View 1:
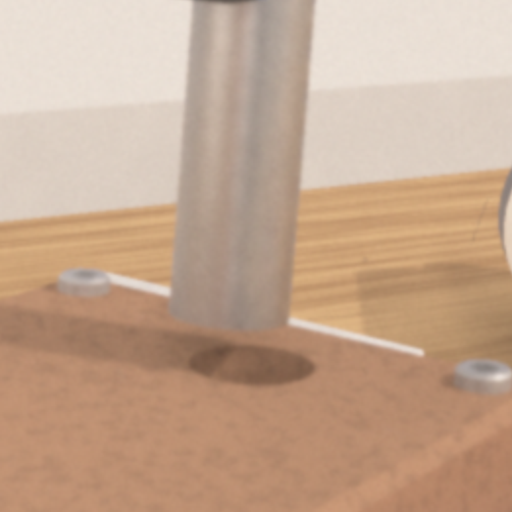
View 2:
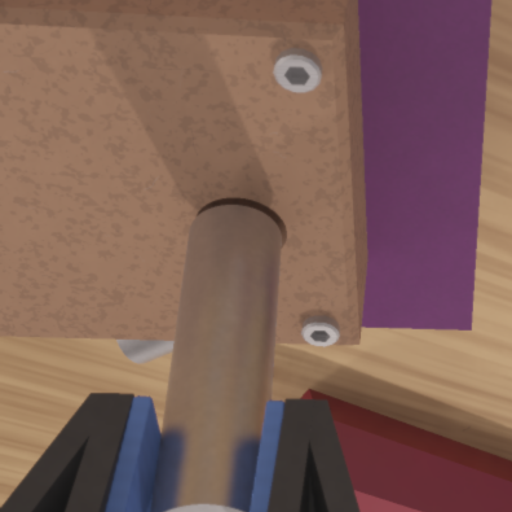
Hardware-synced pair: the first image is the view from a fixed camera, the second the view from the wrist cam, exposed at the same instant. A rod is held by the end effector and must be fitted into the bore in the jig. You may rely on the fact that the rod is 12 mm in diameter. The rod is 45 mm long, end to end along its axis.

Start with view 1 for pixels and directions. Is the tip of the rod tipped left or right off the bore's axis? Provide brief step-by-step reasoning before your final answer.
Tip at [228, 315]
20 mm back along its center line: [244, 114]
If it were straight, that would be at [237, 116]
The difference has a component of 7.2 px right
At about 10.26 px/mm, that's 7.2 / 10.26 = 0.7 mm
Its rear end leans asin(0.7 / 20) = 2° that way, so its tip points left
Answer: left
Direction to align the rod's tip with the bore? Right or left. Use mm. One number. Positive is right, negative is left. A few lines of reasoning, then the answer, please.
Tip at [228, 315], bore at [251, 364]
Gap along the axis ≈ 4.3 mm
Pushed straight in, it lands at [227, 357]
Its miss has a component of 25.2 px left
Scale that way ≈ 10.15 px/mm
Offset = 25.2 / 10.15 = 2.5 mm
Answer: 2.5
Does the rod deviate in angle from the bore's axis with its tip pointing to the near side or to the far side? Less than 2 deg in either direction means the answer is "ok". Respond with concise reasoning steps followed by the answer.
Tip at [228, 315]
20 mm back along its center line: [244, 114]
If it were straight, that would be at [237, 116]
The difference has a component of 2.5 px to the far side
At about 2.01 px/mm, that's 2.5 / 2.01 = 1.2 mm
Its rear end leans asin(1.2 / 20) = 3° that way, so its tip points to the near side
Answer: near side
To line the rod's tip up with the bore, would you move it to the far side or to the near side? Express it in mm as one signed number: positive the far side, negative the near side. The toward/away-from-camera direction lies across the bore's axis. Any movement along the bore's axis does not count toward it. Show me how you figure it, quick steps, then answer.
View 1: tip at [228, 315], bore at [251, 364]
View 2: tip at [235, 237], bore at [240, 230]
Let g be the gap along the axis, d the offset away from view 1's camera, and s the offset to the right in view 1
s ≈ -2.5 mm
In view 1 it looks 4.7 mm out along the axis: 0.95 g + 0.31 d = 4.7
In view 2 it looks 1.0 mm out along the axis: 0.73 g - 0.5 d + 0.47 s = 1.0
Solving: g = 4.3 mm, d = 1.9 mm
Answer: -1.9
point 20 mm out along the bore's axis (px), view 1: [260, 165]
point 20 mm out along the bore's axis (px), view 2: [218, 343]
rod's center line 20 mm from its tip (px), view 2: [224, 354]
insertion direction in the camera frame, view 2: [-0.04, -0.74, 0.67]
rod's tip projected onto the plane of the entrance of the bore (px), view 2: [240, 214]
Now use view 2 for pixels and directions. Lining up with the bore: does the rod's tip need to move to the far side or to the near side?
far side
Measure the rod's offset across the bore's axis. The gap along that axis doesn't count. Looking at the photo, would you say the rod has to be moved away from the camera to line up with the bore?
Yes
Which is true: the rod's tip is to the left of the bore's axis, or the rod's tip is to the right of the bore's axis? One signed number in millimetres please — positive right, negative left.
-0.5
